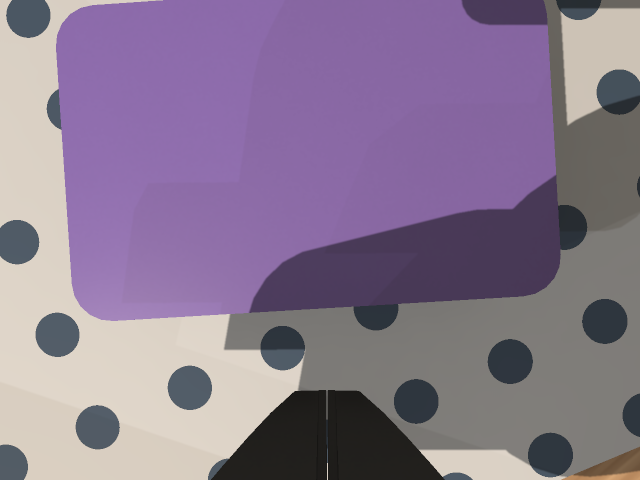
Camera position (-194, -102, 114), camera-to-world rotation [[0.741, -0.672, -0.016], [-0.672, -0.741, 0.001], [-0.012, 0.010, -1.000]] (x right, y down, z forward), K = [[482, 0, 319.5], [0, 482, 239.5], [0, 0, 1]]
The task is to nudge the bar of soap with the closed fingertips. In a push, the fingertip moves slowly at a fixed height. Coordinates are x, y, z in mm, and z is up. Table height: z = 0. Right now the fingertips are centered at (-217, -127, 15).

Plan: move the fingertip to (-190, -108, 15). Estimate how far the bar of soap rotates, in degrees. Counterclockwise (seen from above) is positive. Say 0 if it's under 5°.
6
